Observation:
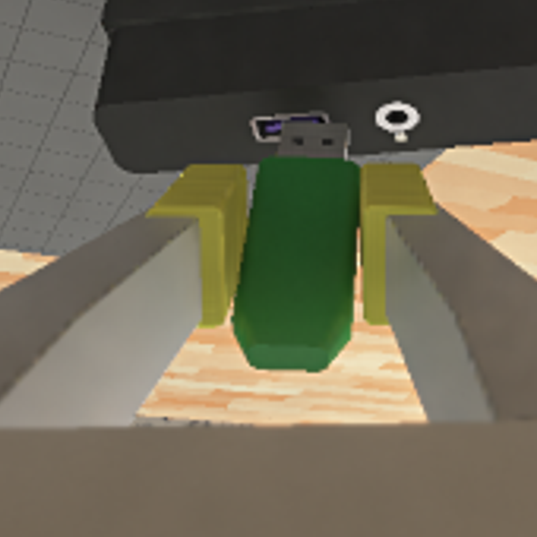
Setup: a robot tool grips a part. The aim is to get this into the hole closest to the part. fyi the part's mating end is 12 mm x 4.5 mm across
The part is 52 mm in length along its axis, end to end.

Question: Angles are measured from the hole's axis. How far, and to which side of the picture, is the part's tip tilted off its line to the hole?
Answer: 3° to the right
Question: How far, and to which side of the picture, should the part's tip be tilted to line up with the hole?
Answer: 3° to the left
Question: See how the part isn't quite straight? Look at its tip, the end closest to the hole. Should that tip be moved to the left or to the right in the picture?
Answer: Left
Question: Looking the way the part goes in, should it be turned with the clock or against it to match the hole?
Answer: Against it
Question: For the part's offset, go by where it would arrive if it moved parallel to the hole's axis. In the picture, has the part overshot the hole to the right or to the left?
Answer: It has overshot to the right.
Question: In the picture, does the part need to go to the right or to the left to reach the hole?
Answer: It needs to go to the left.
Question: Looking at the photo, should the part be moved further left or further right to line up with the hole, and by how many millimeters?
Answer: Further left, 4 mm
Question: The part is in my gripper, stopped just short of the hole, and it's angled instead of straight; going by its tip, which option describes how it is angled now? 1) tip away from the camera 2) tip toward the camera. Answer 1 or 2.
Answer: 1
